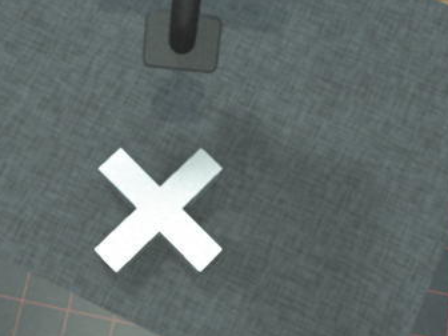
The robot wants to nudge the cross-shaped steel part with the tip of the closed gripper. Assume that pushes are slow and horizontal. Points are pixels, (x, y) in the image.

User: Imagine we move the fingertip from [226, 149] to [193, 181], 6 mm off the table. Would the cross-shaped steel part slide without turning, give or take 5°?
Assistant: Yes
